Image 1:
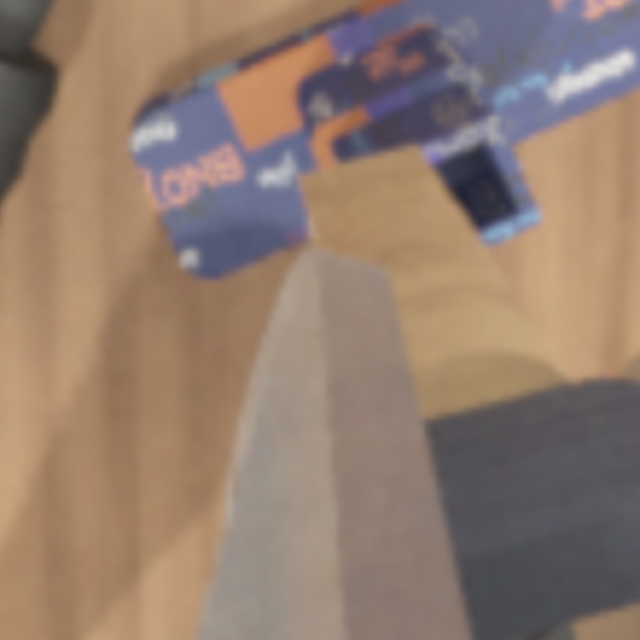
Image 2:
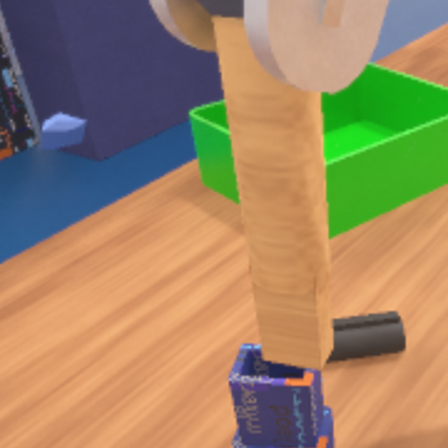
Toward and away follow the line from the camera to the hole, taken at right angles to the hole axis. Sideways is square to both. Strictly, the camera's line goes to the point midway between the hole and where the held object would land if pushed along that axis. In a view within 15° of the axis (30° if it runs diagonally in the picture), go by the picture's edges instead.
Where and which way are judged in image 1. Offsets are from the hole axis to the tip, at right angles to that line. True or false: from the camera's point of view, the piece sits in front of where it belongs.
True
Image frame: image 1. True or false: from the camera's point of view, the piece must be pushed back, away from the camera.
True
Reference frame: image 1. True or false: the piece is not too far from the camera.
True
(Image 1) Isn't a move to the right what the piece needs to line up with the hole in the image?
Yes
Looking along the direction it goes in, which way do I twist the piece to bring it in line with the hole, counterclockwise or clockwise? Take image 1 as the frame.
Twist it 10° counterclockwise.
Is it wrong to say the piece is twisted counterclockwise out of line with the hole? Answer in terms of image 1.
Yes
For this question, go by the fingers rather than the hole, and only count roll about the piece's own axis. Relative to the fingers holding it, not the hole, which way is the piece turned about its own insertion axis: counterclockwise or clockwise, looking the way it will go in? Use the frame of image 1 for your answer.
Counterclockwise
